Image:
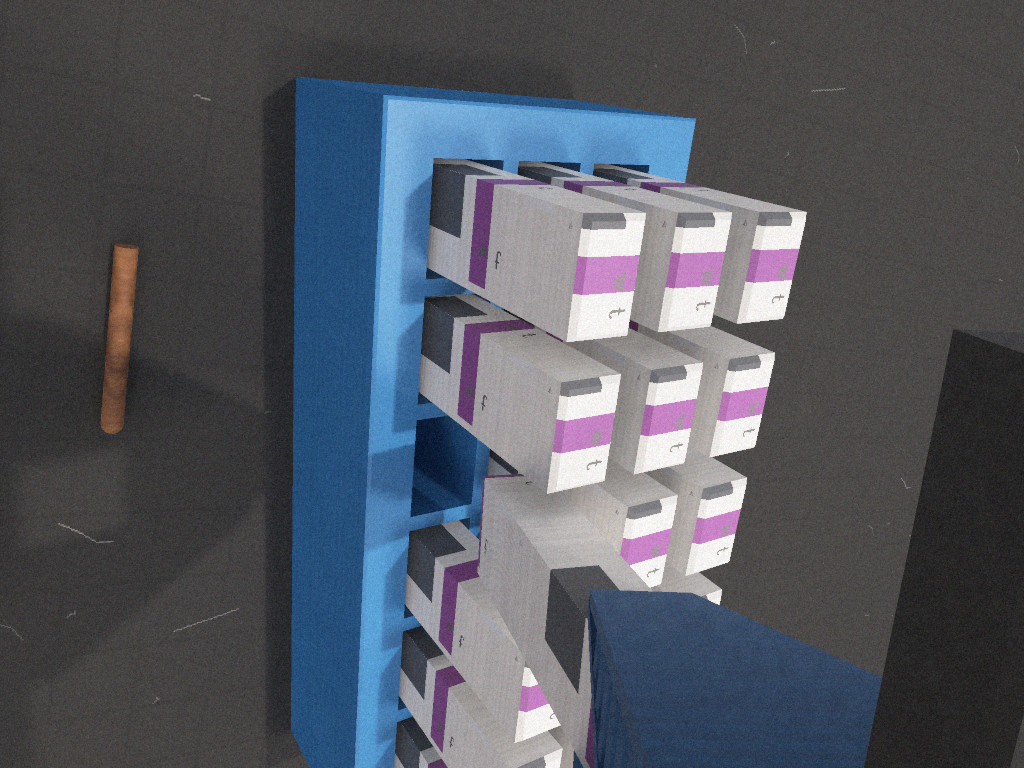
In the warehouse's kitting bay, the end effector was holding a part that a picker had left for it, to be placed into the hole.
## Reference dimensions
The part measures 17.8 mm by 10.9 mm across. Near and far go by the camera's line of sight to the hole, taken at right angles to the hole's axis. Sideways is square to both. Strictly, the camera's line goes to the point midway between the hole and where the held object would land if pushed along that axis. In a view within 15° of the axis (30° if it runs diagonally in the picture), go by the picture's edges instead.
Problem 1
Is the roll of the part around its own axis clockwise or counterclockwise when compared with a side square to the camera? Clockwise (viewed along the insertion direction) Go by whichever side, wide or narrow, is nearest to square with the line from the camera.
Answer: clockwise

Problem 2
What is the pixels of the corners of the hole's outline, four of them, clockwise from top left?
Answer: (416, 420), (480, 410), (471, 503), (410, 517)

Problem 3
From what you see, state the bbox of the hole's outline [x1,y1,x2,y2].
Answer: [410, 410, 480, 517]

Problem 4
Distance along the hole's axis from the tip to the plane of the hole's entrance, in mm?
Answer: 23.6 mm

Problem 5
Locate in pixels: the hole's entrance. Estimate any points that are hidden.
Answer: (445, 464)

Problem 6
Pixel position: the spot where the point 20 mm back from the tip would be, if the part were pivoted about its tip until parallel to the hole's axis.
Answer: (578, 582)

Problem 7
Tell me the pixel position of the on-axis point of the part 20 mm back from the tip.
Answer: (548, 575)

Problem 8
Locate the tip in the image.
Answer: (509, 520)

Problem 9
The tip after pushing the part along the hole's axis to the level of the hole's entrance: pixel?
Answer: (444, 462)

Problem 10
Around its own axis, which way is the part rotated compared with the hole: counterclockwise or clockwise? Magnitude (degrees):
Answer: clockwise, 1°

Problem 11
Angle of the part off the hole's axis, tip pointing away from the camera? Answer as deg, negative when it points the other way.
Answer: 16

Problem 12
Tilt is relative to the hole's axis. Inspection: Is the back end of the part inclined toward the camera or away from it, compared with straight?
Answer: The back end is inclined 16° toward the camera.
